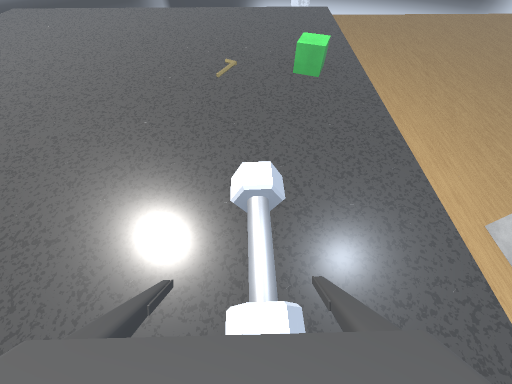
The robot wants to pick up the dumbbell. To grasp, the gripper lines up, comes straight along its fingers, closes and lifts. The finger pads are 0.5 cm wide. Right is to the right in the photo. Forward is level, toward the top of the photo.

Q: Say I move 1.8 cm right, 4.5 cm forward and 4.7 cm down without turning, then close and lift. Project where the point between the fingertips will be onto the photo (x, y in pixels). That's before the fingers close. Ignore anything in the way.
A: (265, 241)

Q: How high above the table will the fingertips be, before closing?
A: 2.4 cm

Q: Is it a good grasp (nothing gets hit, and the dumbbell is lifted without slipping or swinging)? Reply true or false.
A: true

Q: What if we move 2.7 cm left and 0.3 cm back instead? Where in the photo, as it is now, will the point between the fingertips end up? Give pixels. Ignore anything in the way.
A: (202, 286)

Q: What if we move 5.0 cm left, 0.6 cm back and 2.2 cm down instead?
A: (177, 296)
